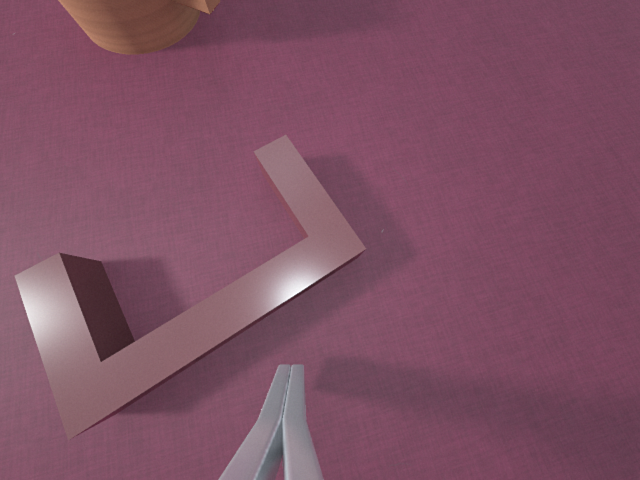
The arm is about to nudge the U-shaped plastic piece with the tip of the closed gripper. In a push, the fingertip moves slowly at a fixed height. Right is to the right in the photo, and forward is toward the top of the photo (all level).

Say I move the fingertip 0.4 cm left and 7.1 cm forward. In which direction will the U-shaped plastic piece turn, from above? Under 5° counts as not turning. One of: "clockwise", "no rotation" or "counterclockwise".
counterclockwise
